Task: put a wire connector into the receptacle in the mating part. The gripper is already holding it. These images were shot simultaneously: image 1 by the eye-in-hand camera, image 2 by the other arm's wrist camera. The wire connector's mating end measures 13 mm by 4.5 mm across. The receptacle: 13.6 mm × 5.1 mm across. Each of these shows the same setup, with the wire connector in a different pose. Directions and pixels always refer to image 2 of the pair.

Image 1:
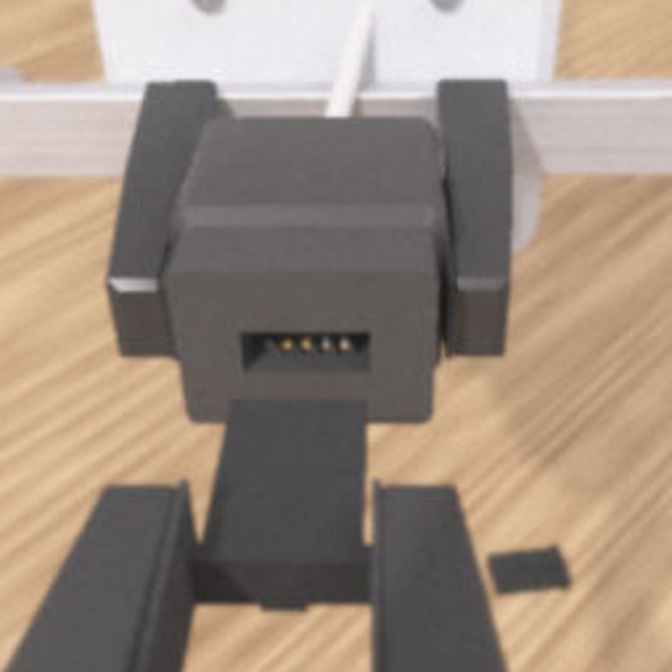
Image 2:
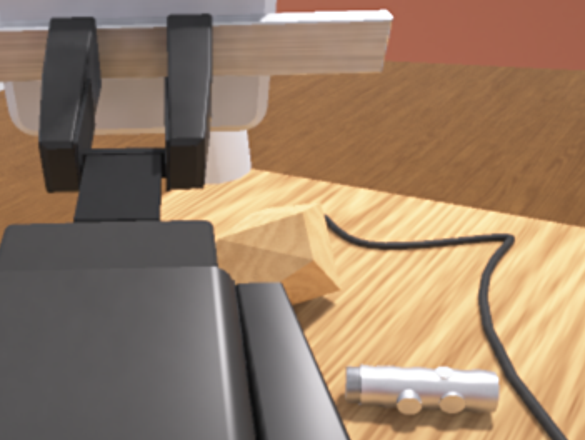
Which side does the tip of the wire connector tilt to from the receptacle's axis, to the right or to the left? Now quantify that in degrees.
1 deg left
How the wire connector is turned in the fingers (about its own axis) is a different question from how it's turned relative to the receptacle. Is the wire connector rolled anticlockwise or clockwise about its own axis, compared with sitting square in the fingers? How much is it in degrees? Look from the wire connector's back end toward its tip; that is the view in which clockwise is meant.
0 deg
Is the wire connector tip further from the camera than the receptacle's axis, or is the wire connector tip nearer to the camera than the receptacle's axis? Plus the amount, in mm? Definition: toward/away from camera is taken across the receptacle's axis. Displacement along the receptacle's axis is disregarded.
0.0 mm
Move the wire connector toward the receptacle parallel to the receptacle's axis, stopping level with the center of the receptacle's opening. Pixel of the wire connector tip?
[113, 278]

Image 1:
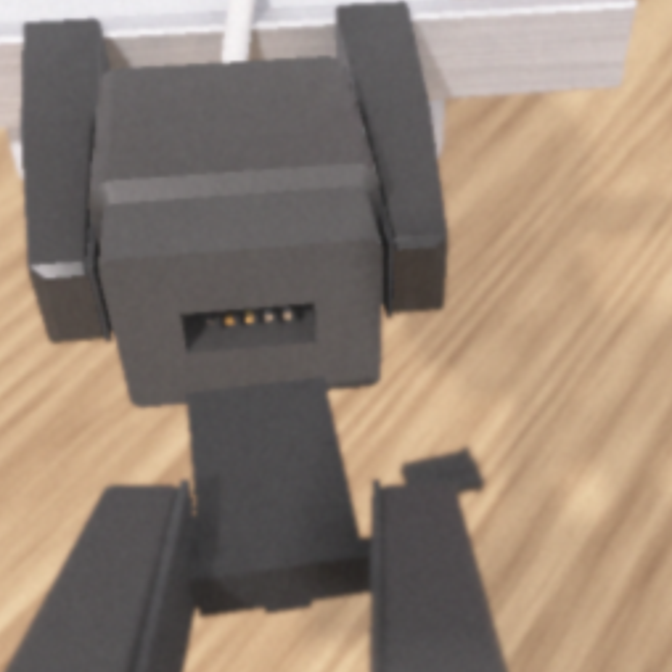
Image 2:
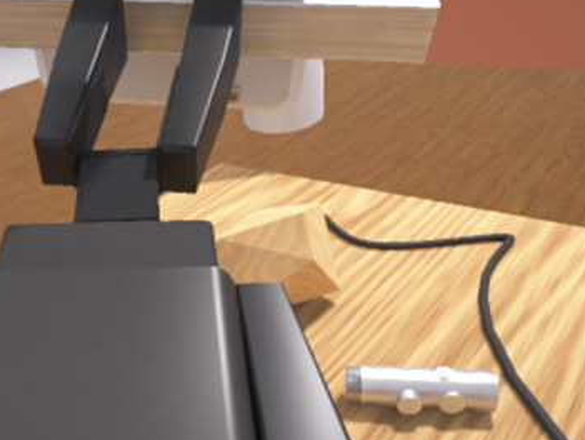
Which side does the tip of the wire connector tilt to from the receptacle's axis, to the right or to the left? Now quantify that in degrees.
2 deg right
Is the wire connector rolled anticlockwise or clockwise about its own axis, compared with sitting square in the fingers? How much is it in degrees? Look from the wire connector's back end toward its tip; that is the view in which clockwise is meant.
1 deg clockwise
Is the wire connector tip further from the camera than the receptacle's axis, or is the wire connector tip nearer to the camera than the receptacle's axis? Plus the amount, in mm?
0.0 mm
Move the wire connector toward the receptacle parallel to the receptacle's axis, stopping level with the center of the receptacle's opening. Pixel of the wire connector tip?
[113, 278]

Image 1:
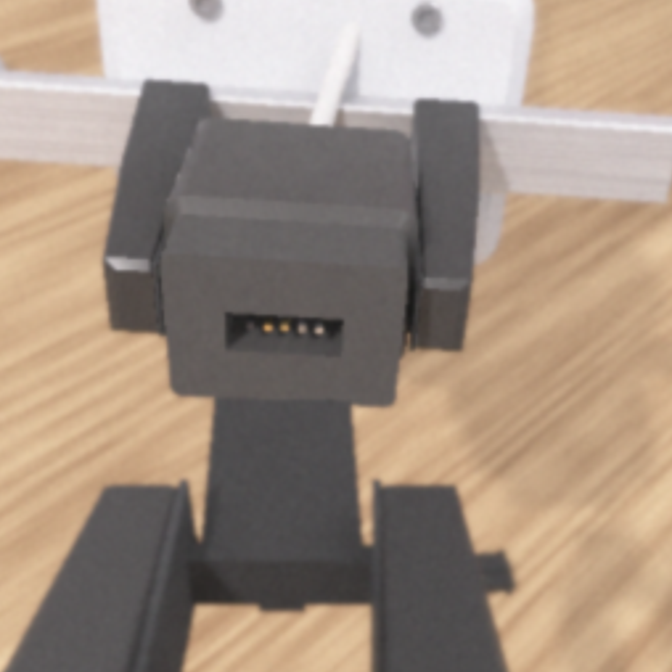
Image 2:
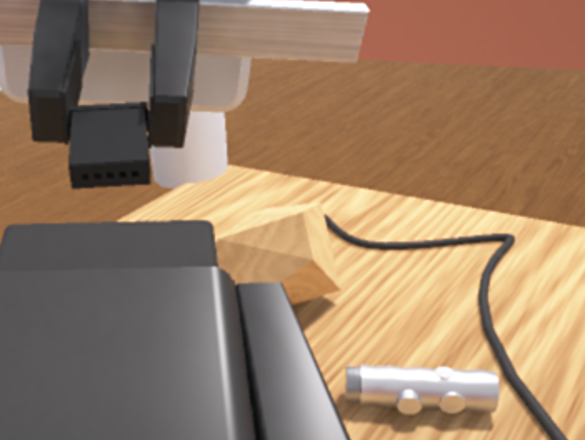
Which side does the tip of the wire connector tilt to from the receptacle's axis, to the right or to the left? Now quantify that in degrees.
4 deg right
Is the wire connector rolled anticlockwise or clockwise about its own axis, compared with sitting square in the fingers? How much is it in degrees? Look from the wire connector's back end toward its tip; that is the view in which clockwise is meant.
4 deg clockwise
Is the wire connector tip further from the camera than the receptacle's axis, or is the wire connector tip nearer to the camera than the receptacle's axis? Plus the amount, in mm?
3.7 mm nearer
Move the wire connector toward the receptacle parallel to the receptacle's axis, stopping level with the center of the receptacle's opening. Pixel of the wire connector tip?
[100, 256]
